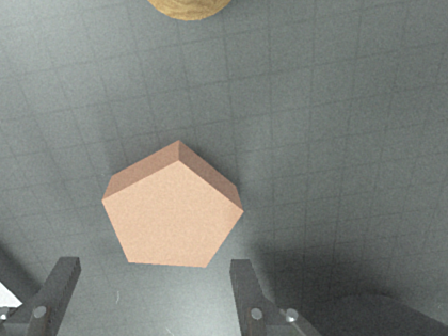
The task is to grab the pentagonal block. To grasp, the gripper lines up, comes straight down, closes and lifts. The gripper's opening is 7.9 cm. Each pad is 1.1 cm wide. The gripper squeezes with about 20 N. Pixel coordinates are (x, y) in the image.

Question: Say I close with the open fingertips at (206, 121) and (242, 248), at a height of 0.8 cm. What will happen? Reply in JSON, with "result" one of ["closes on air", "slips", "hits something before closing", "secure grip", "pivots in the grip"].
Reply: {"result": "slips"}
